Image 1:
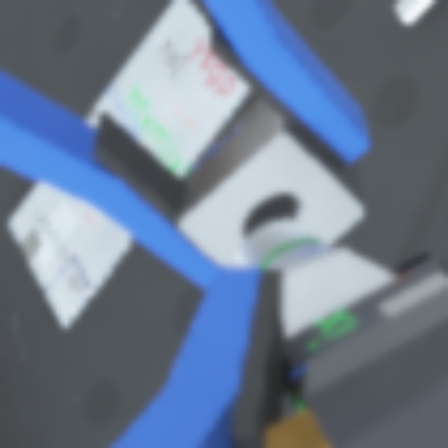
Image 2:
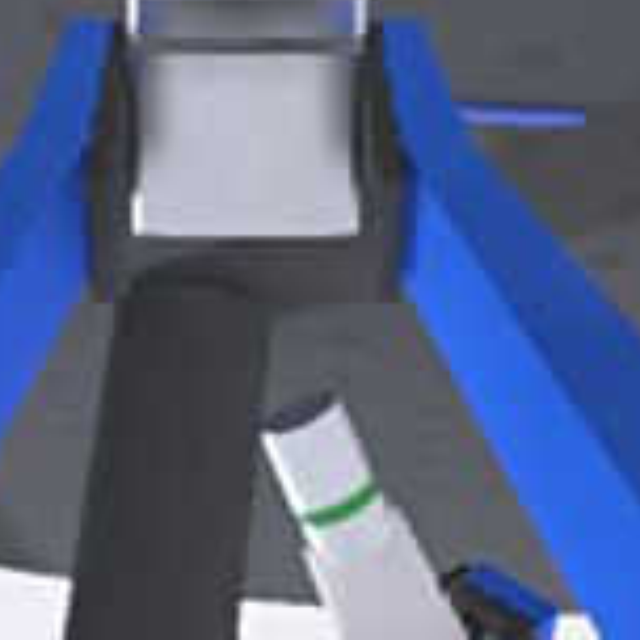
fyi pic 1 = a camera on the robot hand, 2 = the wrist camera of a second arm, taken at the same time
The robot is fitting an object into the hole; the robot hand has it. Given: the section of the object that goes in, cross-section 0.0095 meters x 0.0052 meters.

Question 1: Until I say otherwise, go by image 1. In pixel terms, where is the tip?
(270, 244)

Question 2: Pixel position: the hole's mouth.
(271, 219)

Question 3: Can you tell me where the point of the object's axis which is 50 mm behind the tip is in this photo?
(381, 344)

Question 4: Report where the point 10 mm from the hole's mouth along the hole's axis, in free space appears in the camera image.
(269, 247)

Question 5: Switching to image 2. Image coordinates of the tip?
(298, 413)

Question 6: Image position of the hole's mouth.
(245, 191)

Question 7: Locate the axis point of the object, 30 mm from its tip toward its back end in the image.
(378, 588)

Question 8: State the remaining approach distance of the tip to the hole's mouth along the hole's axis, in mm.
25.6 mm

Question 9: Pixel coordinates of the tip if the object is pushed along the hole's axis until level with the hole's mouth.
(302, 216)

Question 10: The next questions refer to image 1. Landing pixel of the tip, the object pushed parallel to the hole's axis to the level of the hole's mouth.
(274, 171)

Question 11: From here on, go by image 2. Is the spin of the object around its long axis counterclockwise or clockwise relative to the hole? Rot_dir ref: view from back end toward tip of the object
clockwise

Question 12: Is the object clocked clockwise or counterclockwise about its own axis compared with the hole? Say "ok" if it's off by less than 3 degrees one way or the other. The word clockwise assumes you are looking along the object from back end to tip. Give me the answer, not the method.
clockwise

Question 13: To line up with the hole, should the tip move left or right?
left

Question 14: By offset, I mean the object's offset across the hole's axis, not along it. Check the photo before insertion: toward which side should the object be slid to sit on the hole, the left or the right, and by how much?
The left, 5.8 mm

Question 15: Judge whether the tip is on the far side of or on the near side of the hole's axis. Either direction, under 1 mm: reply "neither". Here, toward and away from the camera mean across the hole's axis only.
near side

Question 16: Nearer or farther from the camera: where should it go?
farther

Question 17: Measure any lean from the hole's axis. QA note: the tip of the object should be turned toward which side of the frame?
Right

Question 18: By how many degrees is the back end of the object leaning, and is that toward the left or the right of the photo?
19°, toward the right.

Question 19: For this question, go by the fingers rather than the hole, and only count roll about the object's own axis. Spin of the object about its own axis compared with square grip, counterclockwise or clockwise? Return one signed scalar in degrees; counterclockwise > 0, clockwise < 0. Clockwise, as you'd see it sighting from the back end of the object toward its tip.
+26
